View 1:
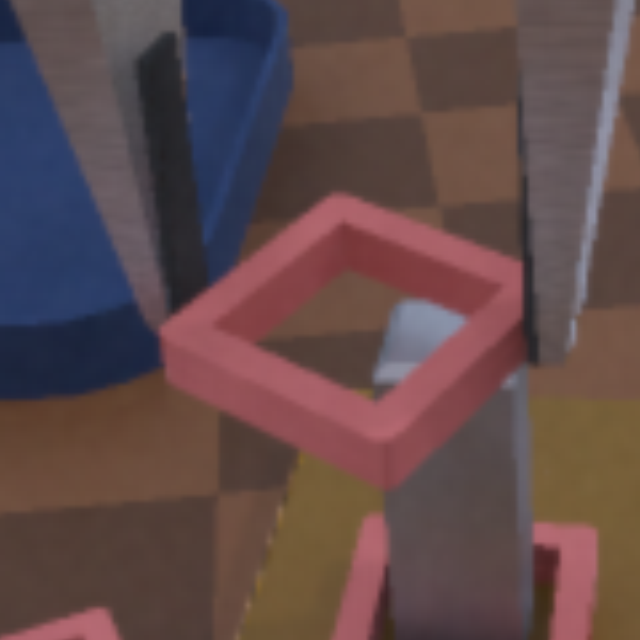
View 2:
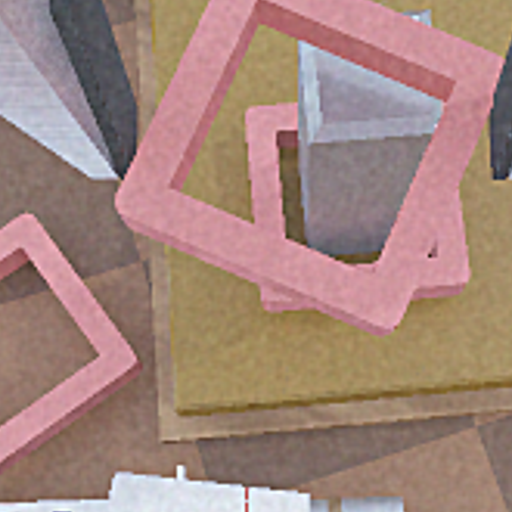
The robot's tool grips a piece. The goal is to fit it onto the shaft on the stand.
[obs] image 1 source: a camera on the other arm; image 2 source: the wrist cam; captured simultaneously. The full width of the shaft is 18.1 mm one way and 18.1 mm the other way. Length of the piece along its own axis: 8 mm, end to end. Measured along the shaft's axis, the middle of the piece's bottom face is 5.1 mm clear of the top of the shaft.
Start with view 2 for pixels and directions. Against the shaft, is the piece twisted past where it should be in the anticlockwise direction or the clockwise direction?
clockwise
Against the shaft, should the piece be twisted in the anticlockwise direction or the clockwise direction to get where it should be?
anticlockwise
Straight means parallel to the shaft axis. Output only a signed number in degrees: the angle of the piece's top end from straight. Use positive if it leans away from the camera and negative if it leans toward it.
-6
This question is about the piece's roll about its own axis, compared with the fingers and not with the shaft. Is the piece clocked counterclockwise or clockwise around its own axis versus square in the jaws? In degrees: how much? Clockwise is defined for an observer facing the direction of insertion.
24° clockwise
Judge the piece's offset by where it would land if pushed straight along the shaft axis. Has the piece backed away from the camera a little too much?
No
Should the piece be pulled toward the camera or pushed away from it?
pushed
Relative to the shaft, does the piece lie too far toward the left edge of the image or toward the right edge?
It lies too far toward the left edge.
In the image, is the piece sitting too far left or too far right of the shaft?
Left
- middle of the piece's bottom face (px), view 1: (363, 354)
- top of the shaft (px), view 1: (450, 332)
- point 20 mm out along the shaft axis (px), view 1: (443, 199)
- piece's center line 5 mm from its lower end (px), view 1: (360, 323)
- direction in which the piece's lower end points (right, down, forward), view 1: [0.09, 0.80, 0.60]
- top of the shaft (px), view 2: (371, 69)
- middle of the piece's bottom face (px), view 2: (312, 152)
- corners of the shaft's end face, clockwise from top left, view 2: (311, 24), (418, 15), (432, 114), (321, 124)
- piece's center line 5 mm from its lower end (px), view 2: (313, 140)
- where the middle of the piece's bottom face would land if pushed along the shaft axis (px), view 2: (311, 168)
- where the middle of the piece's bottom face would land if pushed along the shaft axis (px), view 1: (366, 387)
